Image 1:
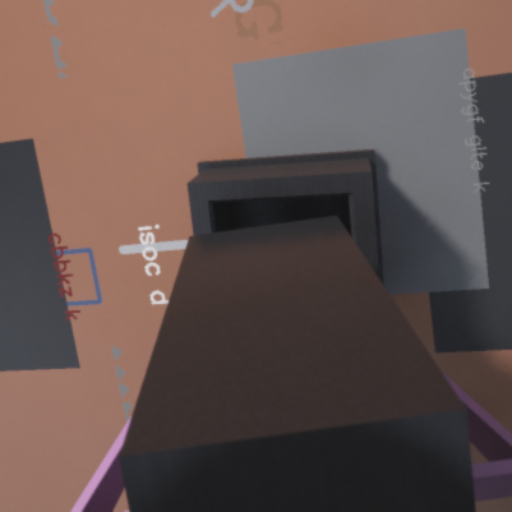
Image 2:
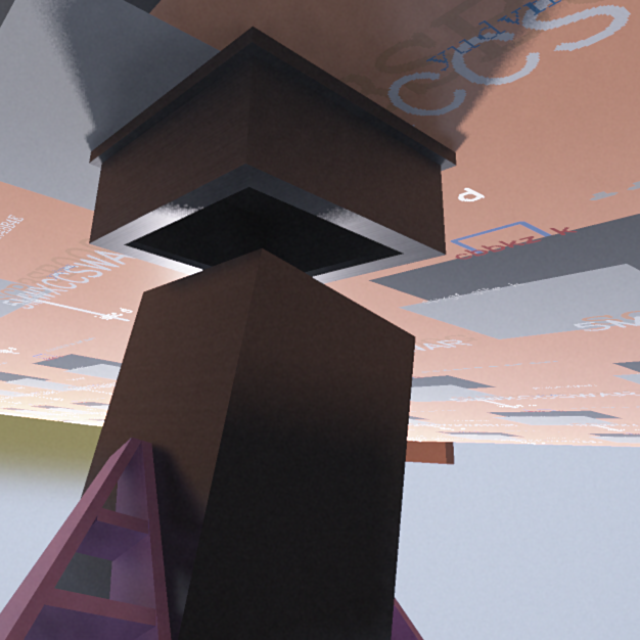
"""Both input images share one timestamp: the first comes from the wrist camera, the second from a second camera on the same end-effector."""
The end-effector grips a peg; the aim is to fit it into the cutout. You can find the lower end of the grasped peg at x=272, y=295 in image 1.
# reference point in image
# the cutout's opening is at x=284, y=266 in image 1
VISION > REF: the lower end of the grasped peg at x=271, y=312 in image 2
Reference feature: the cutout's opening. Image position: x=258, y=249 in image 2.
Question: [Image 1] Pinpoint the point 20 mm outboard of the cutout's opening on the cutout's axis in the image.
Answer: x=275, y=300
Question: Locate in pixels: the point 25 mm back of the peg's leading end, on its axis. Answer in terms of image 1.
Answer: x=280, y=350
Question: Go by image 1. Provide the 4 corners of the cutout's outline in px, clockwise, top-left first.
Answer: x=211, y=204, x=348, y=196, x=358, y=328, x=226, y=330
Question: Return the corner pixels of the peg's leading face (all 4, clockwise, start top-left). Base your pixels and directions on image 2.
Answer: x=143, y=291, x=262, y=248, x=415, y=336, x=277, y=356
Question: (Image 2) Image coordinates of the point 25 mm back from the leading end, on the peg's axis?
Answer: x=243, y=453
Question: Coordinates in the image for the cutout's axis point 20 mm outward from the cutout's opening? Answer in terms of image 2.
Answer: x=252, y=353
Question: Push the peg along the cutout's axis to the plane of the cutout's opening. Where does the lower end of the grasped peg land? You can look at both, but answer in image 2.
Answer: x=274, y=248
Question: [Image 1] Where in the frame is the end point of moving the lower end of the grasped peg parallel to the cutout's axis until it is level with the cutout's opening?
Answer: x=278, y=275
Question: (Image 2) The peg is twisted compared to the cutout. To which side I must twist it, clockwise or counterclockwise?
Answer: Clockwise
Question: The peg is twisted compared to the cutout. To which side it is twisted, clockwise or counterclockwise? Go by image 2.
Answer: Counterclockwise
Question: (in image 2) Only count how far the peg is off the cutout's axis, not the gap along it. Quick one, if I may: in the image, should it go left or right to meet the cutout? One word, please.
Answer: left
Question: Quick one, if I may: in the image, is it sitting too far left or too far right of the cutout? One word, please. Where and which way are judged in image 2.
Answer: right
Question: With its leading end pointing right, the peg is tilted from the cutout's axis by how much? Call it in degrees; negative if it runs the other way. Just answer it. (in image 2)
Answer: 8.1
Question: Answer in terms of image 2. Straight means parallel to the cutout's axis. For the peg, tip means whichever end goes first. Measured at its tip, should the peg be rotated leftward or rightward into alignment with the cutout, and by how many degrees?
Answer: Leftward, 8.1°
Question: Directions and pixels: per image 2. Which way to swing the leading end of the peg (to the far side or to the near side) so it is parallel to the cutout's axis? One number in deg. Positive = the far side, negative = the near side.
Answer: -7.0
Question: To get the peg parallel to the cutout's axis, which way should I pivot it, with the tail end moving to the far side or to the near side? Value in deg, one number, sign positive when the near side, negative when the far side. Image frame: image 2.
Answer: -7.0
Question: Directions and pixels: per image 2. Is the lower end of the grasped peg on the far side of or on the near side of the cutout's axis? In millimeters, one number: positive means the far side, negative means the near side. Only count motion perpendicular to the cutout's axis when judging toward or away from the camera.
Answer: -0.6
